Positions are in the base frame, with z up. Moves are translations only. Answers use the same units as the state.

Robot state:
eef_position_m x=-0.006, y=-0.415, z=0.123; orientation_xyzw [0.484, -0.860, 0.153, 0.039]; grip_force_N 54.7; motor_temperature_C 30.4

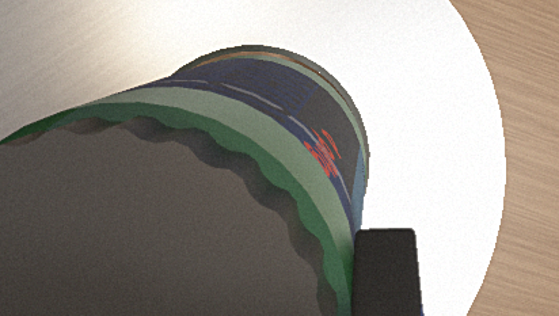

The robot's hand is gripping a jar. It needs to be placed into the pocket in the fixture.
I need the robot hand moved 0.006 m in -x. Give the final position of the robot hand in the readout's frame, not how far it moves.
x=-0.012, y=-0.415, z=0.123
